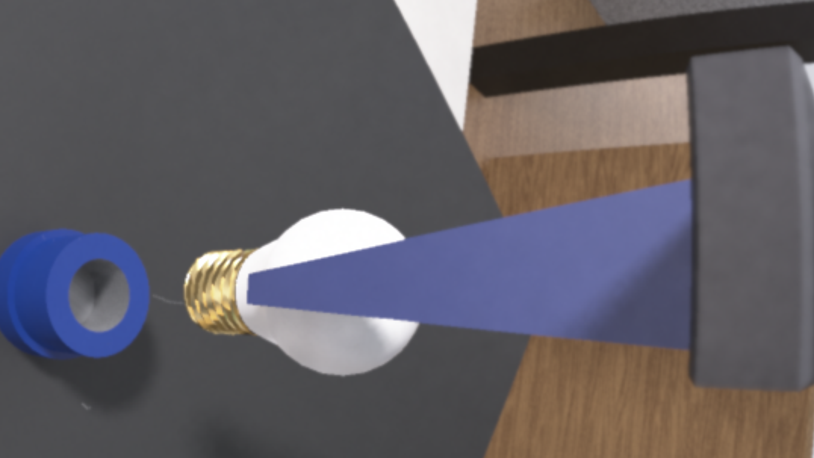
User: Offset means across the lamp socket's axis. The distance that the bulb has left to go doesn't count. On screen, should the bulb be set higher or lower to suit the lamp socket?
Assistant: lower

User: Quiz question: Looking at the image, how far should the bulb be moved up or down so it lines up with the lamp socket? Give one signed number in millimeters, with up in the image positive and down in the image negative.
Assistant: -1.1 mm

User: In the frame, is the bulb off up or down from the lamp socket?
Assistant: up
